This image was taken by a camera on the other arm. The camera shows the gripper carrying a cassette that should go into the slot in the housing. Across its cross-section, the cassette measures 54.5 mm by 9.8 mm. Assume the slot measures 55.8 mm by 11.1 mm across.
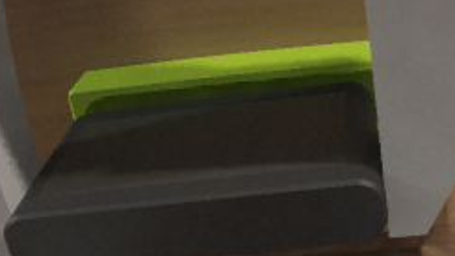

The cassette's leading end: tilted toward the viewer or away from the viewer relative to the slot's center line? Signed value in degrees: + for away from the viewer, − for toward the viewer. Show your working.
If it were straight, the cassette would be seen about 25° from end-on
It's seen about 25° from end-on
Its rear end leans 25 - 25 = 0°
So: 0
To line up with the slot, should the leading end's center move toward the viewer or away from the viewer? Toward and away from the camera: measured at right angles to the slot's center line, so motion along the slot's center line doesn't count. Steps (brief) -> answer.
Leading end at x=218, y=121, slot at x=239, y=115
Gap along the axis ≈ 0.6 mm
Pushed straight in, it lands at x=219, y=120
Its miss has a component of 11.1 px away from the viewer
Scale that way ≈ 5.2 px/mm
Offset = 11.1 / 5.2 = 2.1 mm
So: Toward
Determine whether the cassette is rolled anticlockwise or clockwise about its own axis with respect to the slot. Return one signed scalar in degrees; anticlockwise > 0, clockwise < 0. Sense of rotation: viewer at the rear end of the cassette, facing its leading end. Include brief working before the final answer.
Across its leading end, its midline runs from x=76, y=139 to x=371, y=104
Matched to the slot, that would run from x=75, y=137 to x=371, y=106
So it's rolled about 1° anticlockwise
So: +1
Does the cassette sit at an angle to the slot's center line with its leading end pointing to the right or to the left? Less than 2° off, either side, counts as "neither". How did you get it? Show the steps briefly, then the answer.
Leading end at x=218, y=121
30 mm back along its center line: x=193, y=206
If it were straight, that would be at x=189, y=207
The difference has a component of 3.4 px to the right
At about 7.01 px/mm, that's 3.4 / 7.01 = 0.5 mm
Its rear end leans asin(0.5 / 30) = 1° that way, so its leading end points to the left
So: neither
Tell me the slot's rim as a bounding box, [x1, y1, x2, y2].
[86, 73, 400, 155]
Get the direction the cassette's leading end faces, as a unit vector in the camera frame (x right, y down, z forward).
[0.04, -0.48, 0.87]
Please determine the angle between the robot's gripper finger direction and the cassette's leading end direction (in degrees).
90°
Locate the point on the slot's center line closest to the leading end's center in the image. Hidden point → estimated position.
x=238, y=116
